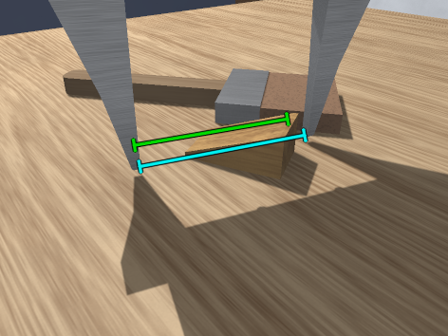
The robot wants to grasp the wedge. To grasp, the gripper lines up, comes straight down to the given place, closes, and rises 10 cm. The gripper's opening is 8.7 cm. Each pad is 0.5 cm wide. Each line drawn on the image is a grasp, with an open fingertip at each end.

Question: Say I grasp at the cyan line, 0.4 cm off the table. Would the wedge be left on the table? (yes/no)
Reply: no
